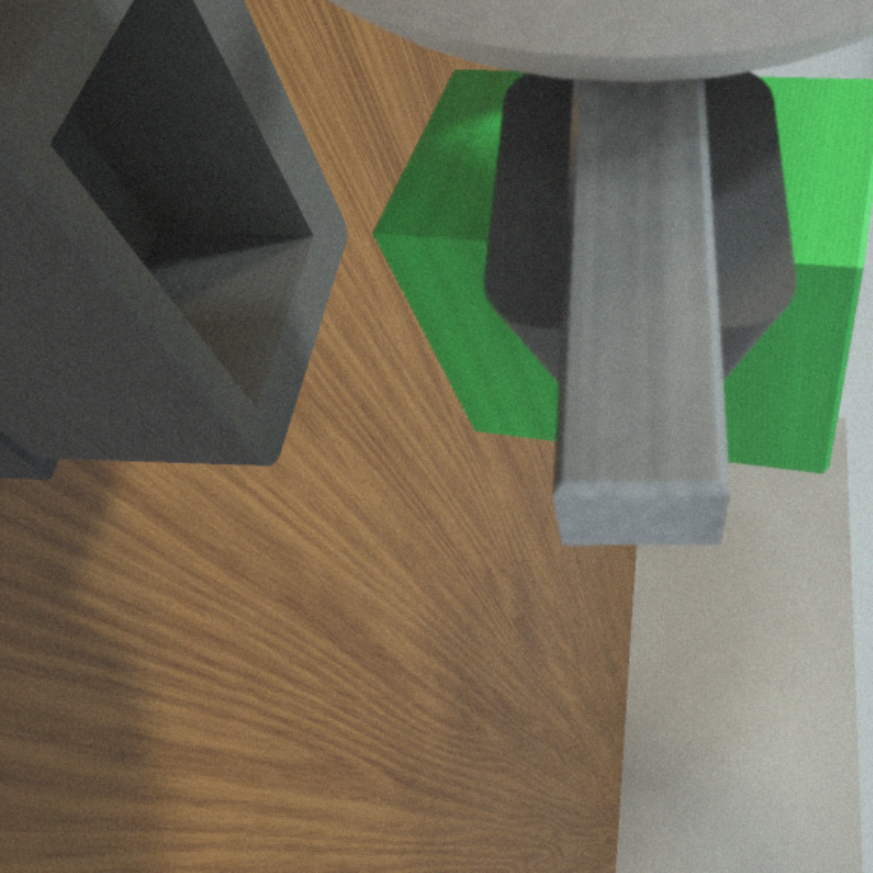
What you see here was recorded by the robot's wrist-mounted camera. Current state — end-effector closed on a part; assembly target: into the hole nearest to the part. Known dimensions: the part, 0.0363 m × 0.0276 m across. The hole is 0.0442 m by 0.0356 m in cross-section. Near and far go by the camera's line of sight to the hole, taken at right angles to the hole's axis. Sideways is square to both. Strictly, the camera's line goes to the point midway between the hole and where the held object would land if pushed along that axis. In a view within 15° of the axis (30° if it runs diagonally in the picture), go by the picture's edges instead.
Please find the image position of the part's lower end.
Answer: (461, 267)

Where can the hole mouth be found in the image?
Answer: (215, 201)

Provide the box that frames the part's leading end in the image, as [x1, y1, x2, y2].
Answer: [372, 77, 521, 424]

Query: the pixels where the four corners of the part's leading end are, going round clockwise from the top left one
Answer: (449, 77), (521, 290), (471, 424), (372, 233)

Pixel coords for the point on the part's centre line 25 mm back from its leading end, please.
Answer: (643, 281)

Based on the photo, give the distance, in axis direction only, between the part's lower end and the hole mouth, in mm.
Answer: 34.0 mm

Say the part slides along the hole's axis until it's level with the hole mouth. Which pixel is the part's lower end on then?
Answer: (215, 263)

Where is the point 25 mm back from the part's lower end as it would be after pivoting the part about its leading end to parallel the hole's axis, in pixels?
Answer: (648, 270)

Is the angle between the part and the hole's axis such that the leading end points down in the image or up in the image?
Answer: Up

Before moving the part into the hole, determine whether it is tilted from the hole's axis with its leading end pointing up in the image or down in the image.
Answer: Up

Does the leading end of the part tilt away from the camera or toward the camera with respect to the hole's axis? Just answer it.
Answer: Away

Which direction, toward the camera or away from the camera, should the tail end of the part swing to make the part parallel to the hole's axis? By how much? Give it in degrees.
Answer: Away, 10°
